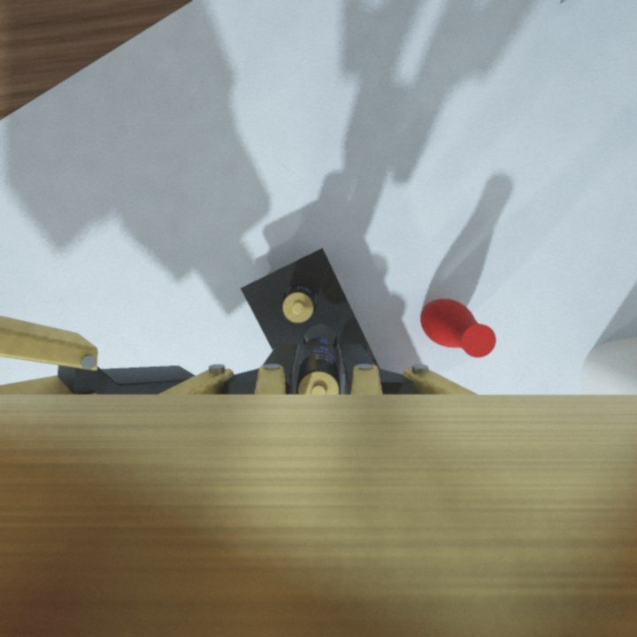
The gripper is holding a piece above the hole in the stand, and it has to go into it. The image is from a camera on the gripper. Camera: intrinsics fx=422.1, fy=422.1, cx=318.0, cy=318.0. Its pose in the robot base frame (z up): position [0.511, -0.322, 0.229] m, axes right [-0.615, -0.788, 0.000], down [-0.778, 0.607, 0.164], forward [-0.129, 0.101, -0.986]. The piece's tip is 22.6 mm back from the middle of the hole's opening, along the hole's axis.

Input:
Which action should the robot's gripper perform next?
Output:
It's lined up and straight, so push it straight in.
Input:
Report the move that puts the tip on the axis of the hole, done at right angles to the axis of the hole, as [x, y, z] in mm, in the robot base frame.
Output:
[-0.5, -0.7, 0.0]
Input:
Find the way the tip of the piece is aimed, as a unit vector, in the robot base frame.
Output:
[0.00, 0.00, -1.00]
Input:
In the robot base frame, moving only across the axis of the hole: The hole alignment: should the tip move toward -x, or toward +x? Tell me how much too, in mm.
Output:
0.5 mm -x
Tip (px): (318, 352)
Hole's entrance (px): (320, 341)
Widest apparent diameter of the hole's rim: 34 px
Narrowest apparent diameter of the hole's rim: 33 px
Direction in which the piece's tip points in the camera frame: [0.00, -0.16, 0.99]
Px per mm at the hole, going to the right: 2.0
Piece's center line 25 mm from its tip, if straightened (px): (318, 369)
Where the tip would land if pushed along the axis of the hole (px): (318, 341)
